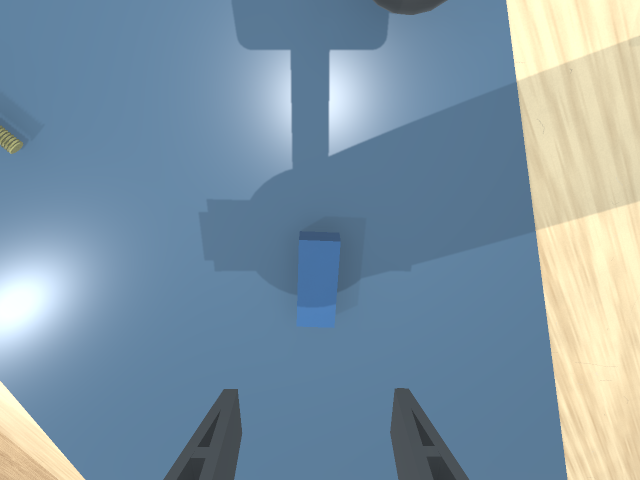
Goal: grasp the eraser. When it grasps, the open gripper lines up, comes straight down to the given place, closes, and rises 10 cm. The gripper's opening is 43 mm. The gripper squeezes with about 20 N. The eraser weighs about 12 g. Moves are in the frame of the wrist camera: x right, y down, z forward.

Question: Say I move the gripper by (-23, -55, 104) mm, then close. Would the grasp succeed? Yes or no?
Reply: No

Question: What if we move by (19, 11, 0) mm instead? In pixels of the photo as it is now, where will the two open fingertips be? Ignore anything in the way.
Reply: (305, 450) and (457, 450)
